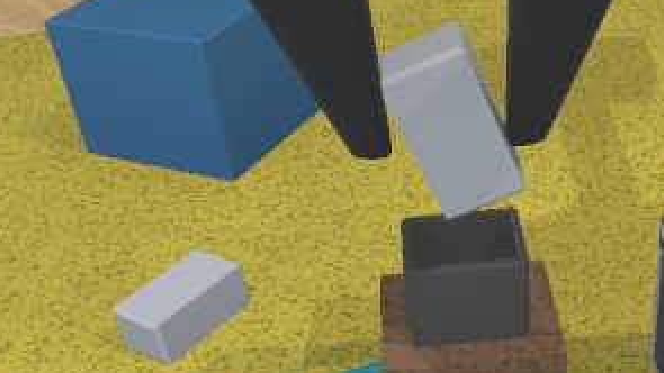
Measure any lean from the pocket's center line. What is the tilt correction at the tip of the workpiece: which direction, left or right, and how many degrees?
Left, 19°
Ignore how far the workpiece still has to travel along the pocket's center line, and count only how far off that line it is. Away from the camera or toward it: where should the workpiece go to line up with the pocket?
Away from it
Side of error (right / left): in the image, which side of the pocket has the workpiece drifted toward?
Right
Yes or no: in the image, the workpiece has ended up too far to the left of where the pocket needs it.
No
